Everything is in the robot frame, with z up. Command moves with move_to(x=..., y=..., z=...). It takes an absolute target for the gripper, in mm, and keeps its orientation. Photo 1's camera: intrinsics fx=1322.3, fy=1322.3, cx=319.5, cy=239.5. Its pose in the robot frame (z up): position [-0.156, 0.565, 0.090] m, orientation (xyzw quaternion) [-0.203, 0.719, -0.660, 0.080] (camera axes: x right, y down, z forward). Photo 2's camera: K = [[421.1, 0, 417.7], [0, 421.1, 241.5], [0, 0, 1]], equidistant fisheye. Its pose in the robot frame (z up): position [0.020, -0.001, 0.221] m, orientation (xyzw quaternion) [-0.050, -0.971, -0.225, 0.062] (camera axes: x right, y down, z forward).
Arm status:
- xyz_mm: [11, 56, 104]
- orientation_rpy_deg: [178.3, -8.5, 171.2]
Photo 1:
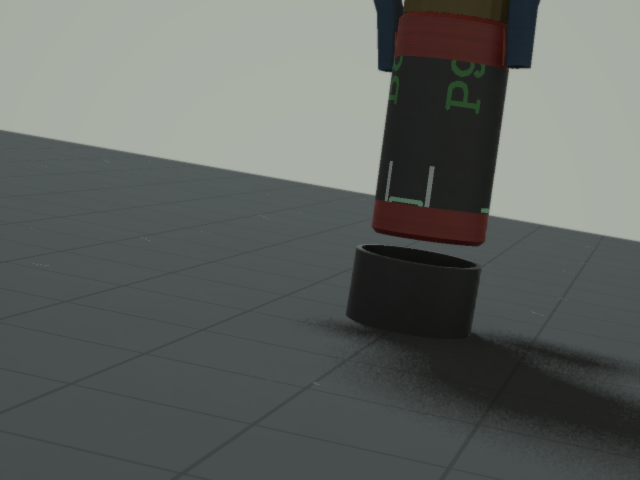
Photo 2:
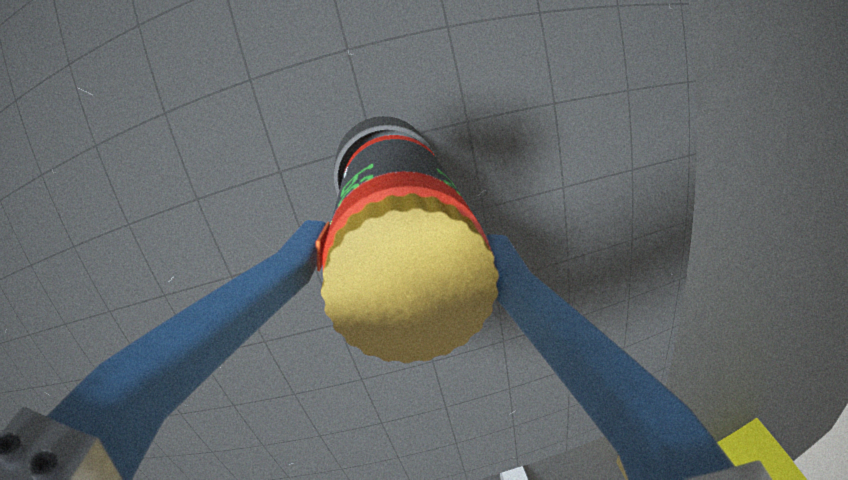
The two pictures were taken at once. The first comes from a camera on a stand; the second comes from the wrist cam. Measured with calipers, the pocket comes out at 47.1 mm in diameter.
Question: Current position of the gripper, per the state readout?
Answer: [11, 56, 104]
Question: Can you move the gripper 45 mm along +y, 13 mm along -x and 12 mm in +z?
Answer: move_to(x=-2, y=101, z=116)
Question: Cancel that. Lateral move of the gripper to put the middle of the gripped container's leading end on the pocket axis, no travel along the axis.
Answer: move_to(x=13, y=55, z=104)
